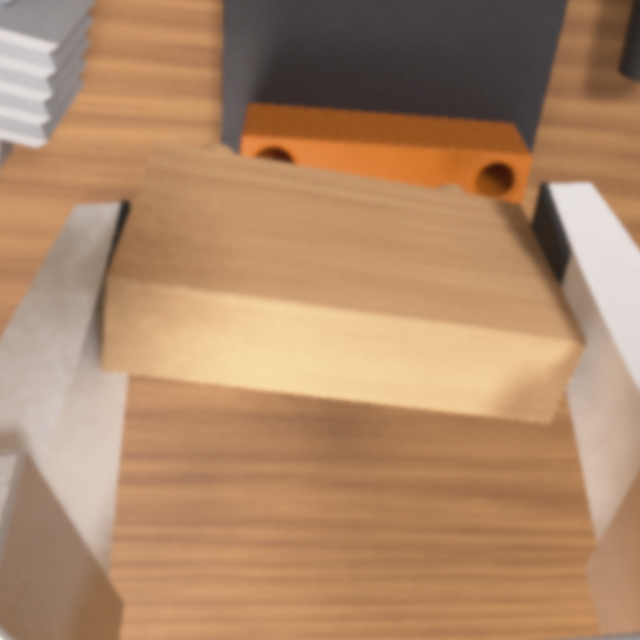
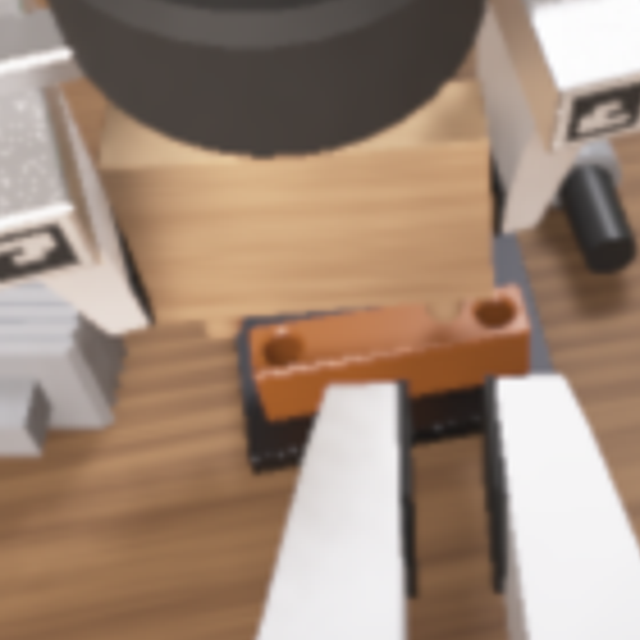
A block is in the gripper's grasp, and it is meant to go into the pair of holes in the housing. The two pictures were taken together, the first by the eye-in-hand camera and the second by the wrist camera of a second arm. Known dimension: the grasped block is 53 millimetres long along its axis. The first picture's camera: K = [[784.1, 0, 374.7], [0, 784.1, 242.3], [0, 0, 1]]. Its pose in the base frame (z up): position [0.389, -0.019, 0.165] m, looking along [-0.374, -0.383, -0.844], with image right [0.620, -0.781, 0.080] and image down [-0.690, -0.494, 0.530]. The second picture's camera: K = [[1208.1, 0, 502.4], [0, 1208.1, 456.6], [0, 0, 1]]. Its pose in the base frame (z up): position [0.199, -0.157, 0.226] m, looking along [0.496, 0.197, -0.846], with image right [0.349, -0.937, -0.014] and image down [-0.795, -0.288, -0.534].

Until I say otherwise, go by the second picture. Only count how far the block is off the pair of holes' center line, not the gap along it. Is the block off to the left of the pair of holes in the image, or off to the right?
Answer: It's off to the left.
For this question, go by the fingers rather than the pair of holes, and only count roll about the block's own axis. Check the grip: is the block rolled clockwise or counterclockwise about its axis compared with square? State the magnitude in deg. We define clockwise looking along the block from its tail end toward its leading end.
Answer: 13° clockwise
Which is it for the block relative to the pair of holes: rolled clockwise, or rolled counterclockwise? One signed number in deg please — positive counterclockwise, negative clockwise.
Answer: -7
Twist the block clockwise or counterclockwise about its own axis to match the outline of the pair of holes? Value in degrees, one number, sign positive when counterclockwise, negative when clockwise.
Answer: +7
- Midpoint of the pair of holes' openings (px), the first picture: (387, 174)
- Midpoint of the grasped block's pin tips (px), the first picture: (335, 180)
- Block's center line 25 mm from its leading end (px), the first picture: (340, 249)
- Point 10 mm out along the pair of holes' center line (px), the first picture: (391, 198)
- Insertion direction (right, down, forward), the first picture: [-0.08, -0.53, 0.84]
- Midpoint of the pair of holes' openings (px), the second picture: (389, 328)
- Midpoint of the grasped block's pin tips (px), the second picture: (334, 317)
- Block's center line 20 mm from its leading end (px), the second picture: (320, 252)
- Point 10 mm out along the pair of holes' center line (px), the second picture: (384, 298)
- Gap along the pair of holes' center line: 5.7 mm
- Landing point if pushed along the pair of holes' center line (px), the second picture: (337, 334)
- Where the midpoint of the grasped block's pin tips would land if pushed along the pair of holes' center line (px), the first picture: (334, 167)
